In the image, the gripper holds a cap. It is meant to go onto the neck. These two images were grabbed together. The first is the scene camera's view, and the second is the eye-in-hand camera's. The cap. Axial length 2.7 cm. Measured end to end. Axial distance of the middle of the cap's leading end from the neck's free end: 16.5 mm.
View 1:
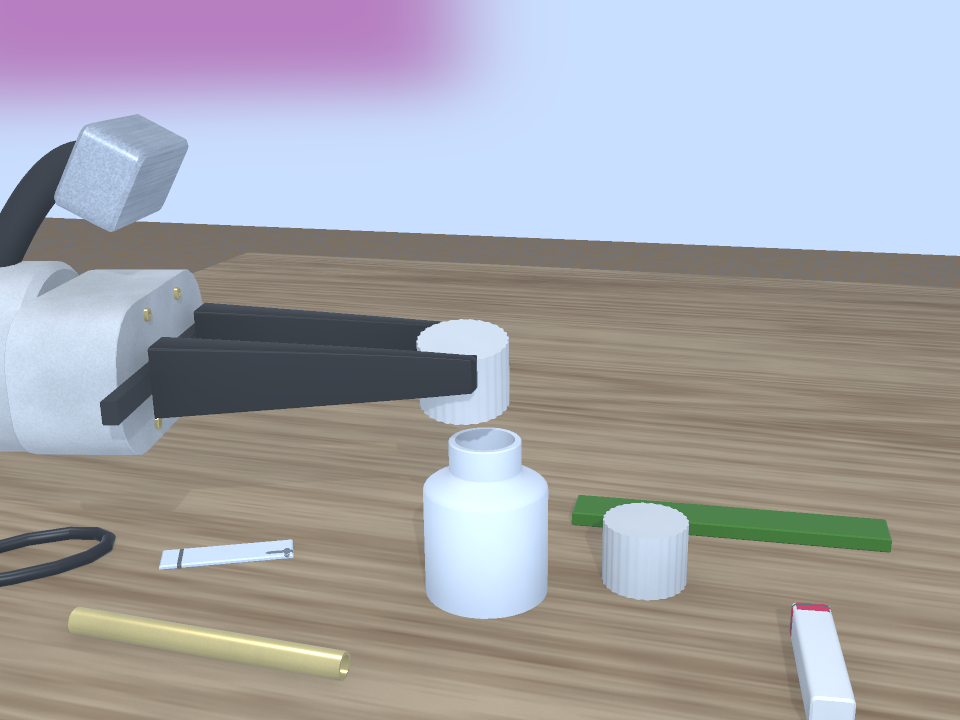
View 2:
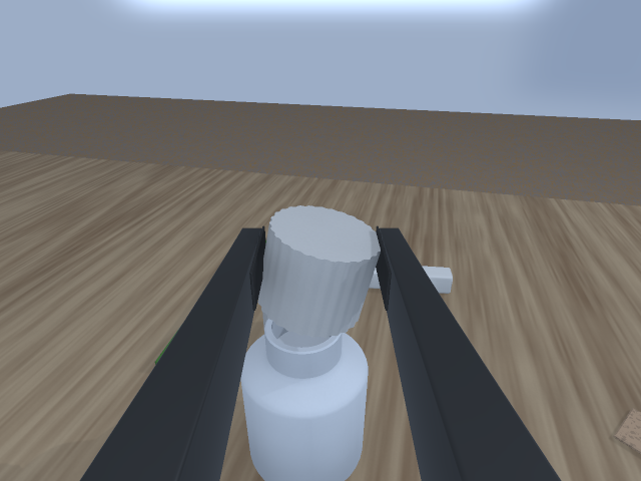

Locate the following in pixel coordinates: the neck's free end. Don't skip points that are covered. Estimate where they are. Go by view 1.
[485, 439]
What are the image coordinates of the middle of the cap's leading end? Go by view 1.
[464, 401]
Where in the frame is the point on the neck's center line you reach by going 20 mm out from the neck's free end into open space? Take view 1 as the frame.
[484, 390]
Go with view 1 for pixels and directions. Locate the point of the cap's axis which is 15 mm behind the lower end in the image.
[463, 367]
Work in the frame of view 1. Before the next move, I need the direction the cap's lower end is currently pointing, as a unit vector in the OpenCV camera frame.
[0.02, 0.88, 0.48]
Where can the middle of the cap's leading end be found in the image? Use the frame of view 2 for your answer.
[309, 301]
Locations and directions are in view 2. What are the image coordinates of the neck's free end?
[303, 324]
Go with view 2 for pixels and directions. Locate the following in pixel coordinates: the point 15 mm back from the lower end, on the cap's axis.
[318, 263]
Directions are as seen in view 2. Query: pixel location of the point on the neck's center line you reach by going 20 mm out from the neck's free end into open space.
[302, 279]
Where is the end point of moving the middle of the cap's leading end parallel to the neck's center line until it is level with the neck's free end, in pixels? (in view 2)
[309, 338]
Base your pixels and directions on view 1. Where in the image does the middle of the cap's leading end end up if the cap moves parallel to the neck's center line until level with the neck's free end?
[465, 441]
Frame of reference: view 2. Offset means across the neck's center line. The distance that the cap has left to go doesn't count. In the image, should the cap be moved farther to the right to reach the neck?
No
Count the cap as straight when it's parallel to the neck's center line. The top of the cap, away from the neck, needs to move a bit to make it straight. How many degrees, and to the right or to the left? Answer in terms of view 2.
12° to the left
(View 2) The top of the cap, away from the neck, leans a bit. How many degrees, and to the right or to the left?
12° to the right
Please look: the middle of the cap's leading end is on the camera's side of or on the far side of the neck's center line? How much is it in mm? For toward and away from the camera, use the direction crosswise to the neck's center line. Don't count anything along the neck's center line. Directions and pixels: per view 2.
7.6 mm to the camera's side
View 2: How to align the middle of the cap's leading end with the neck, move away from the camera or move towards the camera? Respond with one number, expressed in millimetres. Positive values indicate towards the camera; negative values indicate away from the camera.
-7.6
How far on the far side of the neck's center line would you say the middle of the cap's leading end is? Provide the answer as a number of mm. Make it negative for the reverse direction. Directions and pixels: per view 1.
-2.1
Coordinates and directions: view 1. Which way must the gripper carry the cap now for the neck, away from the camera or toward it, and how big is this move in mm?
Away from the camera, 2.1 mm.
